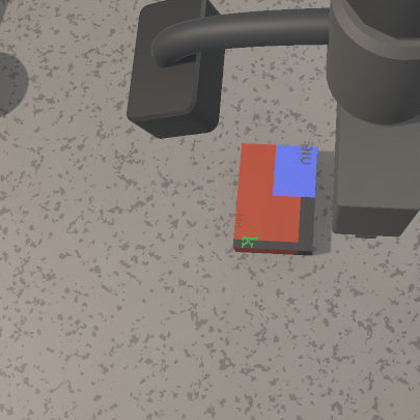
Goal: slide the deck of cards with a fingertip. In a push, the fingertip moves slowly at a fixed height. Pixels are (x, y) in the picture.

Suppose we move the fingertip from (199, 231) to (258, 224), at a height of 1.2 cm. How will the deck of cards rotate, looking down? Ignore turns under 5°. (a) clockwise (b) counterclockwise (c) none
b
